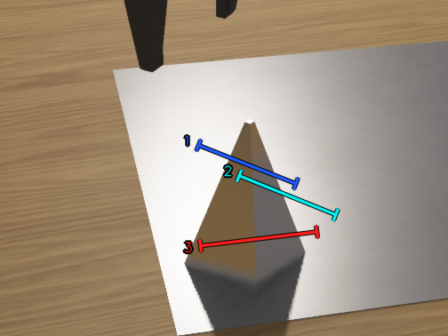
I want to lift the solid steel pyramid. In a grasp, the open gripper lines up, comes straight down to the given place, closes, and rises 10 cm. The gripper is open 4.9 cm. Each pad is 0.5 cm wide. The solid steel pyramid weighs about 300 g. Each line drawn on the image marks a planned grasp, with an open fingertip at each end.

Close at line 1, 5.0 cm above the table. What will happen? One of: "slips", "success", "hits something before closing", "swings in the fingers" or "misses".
success
